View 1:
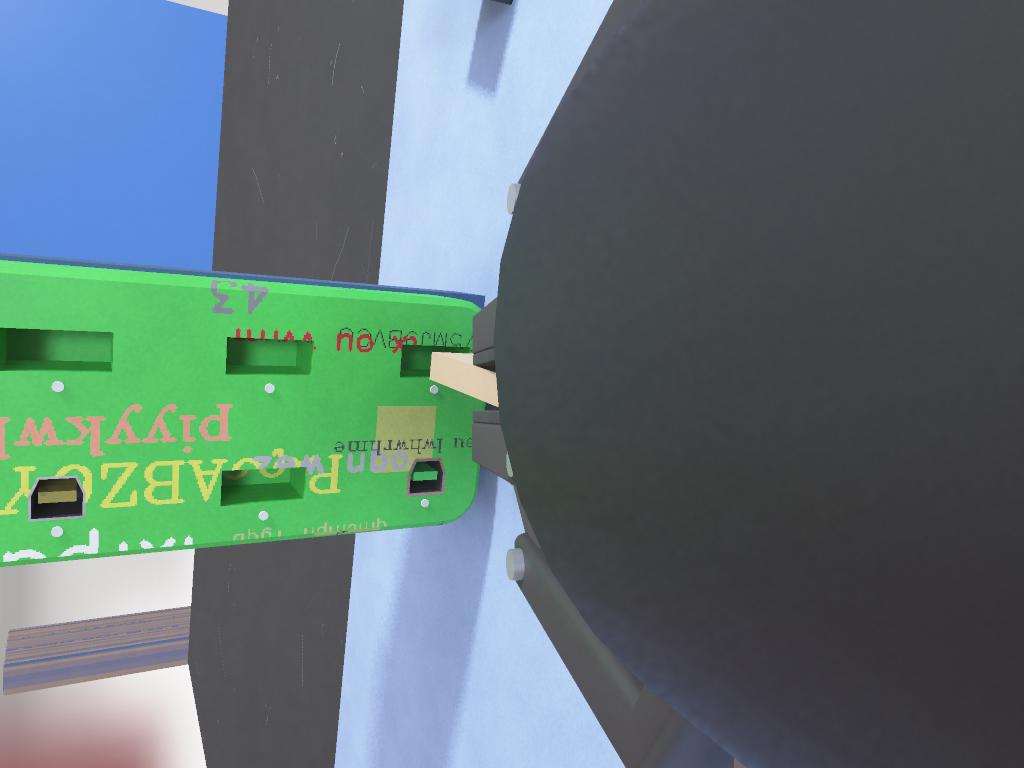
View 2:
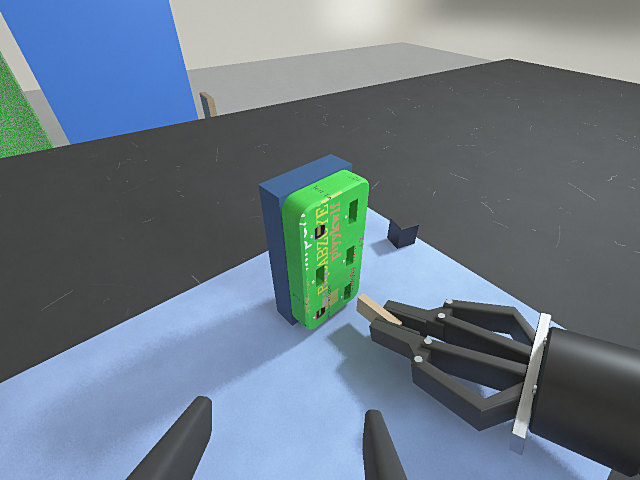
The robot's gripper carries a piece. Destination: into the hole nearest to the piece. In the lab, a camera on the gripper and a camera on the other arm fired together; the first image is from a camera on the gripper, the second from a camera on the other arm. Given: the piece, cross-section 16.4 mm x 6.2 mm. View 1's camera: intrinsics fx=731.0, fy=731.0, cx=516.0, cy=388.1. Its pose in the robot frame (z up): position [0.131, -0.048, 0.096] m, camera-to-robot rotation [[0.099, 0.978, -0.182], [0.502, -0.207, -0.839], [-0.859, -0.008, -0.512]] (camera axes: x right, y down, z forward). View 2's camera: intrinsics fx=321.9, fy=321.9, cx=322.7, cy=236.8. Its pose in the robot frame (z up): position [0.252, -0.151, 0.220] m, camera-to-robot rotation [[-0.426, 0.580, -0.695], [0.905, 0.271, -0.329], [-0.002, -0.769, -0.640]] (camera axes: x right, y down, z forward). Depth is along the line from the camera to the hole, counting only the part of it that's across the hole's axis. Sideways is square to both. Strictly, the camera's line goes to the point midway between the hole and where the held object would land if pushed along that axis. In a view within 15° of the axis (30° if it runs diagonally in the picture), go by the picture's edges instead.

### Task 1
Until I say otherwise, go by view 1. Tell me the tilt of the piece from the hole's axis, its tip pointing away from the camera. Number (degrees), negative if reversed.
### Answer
0

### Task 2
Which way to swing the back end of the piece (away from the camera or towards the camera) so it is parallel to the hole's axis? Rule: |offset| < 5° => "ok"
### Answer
ok

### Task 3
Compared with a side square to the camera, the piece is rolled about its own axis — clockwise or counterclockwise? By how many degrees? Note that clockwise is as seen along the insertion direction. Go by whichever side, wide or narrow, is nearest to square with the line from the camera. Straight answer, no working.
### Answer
Counterclockwise, 15°

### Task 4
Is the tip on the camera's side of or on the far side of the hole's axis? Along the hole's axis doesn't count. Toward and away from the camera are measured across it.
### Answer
Far side

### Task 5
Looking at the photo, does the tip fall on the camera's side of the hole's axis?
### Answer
No

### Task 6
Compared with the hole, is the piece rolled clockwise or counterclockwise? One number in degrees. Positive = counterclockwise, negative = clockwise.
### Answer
0
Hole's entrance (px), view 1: [436, 362]
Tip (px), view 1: [463, 366]
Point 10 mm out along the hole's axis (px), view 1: [453, 368]
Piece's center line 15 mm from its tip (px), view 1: [494, 377]
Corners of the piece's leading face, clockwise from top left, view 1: [431, 351], [495, 354], [493, 380], [429, 379]
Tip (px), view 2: [359, 301]
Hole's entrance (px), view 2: [347, 292]
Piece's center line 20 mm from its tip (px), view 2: [379, 317]
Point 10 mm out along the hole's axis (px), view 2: [356, 299]
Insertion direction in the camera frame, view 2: [-0.68, -0.47, 0.57]
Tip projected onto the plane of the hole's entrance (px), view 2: [348, 292]
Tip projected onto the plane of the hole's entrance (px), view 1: [441, 359]
